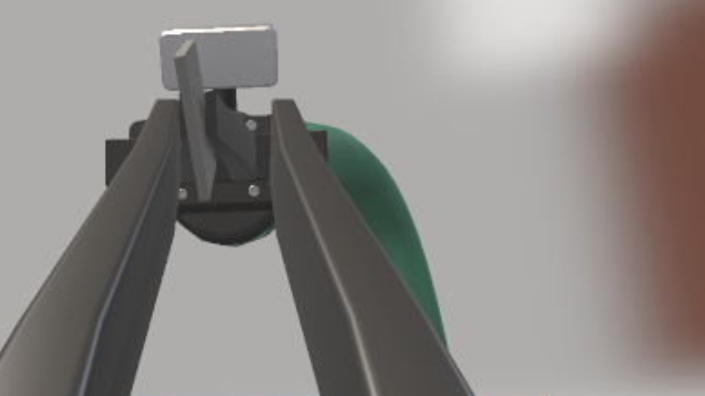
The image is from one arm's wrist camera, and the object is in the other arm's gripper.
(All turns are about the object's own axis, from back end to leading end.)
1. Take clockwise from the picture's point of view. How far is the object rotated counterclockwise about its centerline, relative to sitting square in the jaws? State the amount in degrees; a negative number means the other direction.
6
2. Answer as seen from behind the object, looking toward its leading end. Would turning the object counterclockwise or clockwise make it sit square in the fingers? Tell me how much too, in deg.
6° counterclockwise
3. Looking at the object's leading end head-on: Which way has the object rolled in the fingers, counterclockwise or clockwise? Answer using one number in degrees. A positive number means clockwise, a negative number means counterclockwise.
-6
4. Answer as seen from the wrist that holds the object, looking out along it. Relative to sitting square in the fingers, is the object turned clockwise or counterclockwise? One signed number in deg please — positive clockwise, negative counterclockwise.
6
